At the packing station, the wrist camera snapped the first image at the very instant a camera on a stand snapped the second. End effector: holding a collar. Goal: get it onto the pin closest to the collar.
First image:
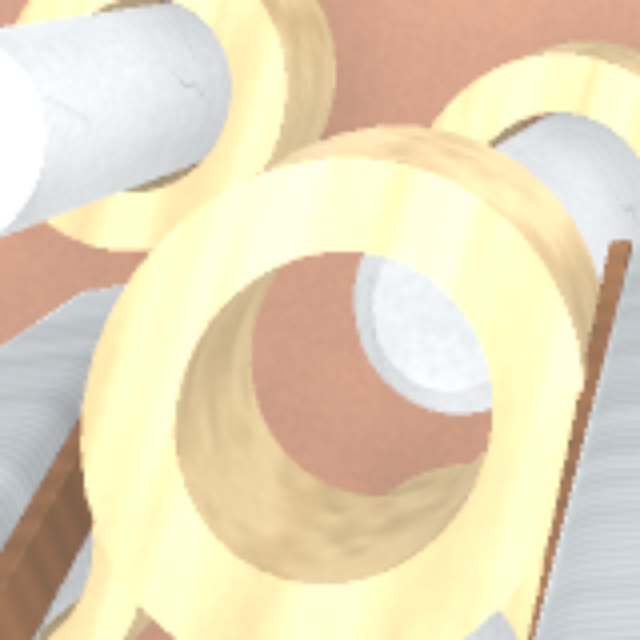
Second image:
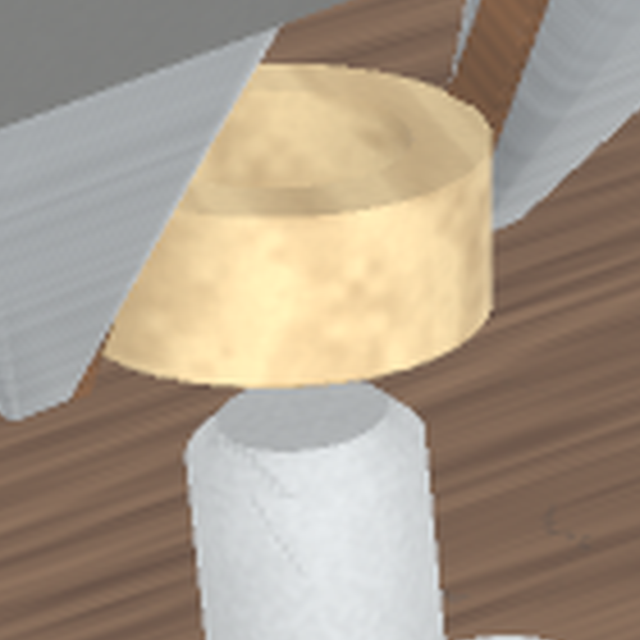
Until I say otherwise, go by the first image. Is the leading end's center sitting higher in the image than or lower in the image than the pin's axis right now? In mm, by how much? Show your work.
Leading end at [390, 349], pin at [451, 305]
Gap along the axis ≈ 7.4 mm
Pushed straight on, it lands at [433, 311]
Its miss has a component of 6.0 px toward the bottom of the picture
Scale that way ≈ 16.79 px/mm
Offset = 6.0 / 16.79 = 0.4 mm
So: Lower, 0.4 mm
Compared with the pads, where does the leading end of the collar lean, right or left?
Left
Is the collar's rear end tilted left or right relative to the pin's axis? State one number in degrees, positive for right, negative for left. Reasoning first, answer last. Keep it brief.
Leading end at [390, 349]
10 mm back along its center line: [337, 411]
If it were straight, that would be at [318, 411]
The difference has a component of 19.1 px right
At about 19.28 px/mm, that's 19.1 / 19.28 = 1.0 mm
Its rear end leans asin(1.0 / 10) = 6° that way, so its leading end points left
So: 6
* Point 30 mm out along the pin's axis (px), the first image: [219, 511]
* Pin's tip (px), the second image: [302, 412]
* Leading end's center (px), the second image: [277, 306]
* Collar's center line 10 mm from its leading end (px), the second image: [275, 146]
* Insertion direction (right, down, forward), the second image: [0.05, 0.92, 0.38]
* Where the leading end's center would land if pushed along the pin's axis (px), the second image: [289, 420]
